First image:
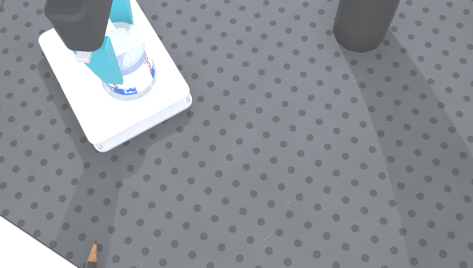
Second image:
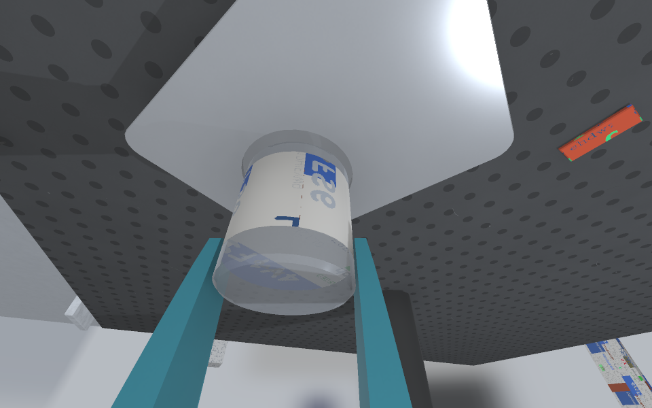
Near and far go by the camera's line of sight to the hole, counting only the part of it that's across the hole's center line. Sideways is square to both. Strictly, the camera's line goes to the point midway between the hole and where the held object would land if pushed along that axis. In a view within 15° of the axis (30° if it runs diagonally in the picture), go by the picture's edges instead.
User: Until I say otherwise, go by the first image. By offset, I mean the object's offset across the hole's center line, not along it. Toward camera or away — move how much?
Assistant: 1.3 mm away from the camera.
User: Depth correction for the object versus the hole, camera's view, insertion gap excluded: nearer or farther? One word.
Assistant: farther
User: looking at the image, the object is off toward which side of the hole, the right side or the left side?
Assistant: the right side
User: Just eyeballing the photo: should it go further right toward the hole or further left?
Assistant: It should go further left.
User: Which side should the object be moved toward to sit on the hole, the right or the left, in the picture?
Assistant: left
